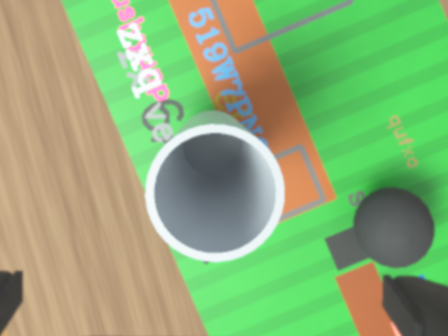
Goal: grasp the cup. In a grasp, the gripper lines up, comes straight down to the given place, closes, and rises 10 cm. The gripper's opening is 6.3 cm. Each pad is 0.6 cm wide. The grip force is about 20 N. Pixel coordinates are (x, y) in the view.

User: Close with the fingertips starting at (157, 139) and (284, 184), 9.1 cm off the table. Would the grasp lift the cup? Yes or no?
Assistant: Yes
